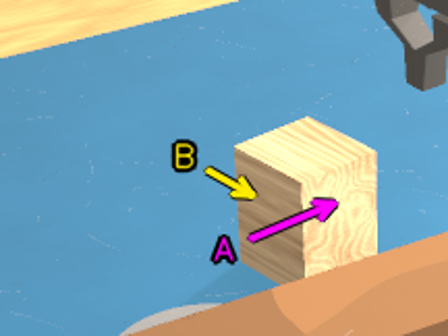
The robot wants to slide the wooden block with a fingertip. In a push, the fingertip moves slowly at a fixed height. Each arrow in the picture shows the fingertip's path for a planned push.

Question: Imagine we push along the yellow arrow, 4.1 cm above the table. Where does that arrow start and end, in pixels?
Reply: From (208, 170) to (251, 194)

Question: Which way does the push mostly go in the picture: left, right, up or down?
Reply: right

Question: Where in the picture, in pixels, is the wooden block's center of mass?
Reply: (306, 207)

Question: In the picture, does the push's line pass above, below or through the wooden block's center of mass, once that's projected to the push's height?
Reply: Below it

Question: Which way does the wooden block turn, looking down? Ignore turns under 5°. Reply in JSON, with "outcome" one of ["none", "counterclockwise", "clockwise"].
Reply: {"outcome": "counterclockwise"}
